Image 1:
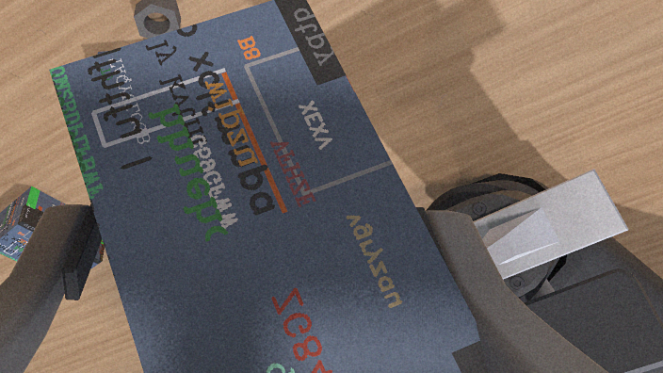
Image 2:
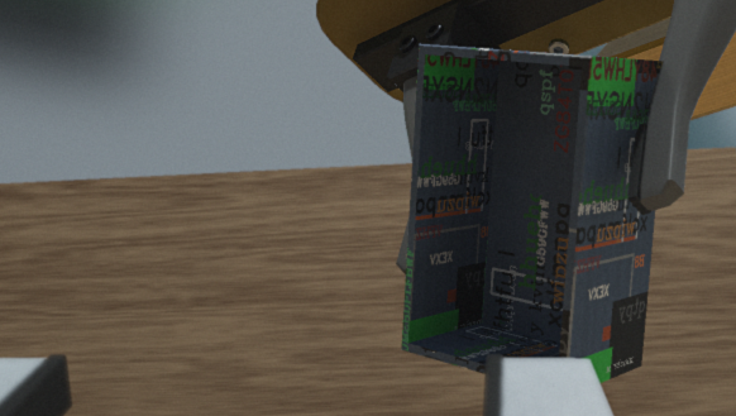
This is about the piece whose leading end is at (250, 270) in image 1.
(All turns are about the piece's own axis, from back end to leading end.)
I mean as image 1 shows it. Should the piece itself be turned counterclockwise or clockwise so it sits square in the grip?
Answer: clockwise
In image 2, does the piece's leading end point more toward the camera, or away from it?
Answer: toward
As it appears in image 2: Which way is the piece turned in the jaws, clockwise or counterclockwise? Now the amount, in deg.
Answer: clockwise, 23°
